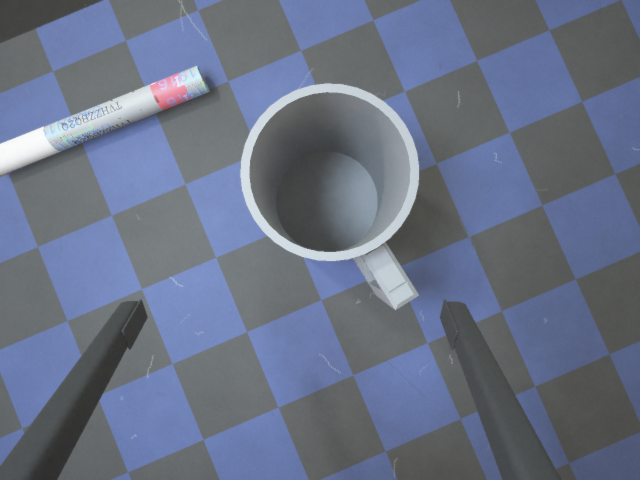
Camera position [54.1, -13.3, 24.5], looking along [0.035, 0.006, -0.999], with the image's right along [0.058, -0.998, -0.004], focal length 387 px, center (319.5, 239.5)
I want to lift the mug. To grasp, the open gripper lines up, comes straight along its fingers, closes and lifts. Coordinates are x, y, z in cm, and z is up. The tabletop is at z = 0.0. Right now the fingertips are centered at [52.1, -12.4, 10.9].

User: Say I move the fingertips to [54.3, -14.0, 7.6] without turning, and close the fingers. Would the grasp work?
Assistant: Yes.

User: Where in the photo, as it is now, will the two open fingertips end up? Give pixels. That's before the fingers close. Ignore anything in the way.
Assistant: [219, 249] and [458, 250]

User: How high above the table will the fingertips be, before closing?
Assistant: 7.6 cm

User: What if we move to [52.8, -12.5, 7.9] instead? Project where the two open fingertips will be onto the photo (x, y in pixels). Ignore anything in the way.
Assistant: [180, 283] and [423, 283]

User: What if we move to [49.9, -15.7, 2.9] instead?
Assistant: [267, 331] and [455, 332]

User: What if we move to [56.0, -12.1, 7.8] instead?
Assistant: [177, 209] and [417, 209]

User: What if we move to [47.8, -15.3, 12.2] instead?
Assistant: [209, 457] and [542, 458]
